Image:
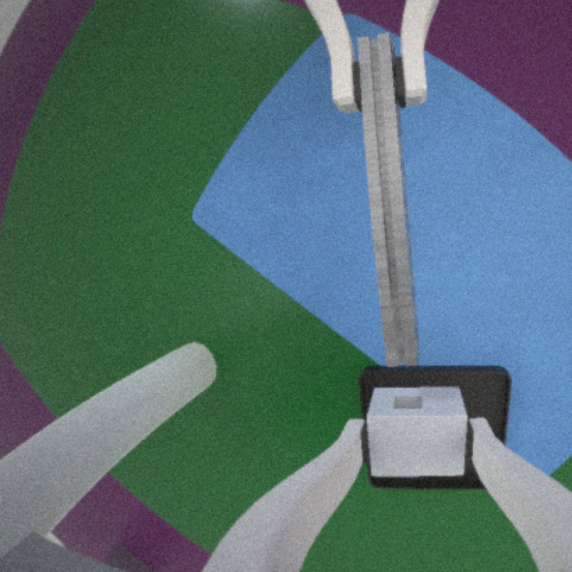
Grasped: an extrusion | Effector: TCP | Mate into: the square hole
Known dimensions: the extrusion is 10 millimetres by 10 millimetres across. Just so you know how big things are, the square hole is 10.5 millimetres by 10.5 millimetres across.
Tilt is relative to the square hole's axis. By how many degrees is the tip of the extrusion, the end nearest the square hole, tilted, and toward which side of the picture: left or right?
4.3° to the right
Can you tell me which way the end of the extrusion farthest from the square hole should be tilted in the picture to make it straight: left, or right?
Right
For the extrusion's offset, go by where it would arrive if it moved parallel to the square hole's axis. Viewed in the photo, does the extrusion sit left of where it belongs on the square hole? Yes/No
Yes
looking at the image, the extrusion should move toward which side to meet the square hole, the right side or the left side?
the right side
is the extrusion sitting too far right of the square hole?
no
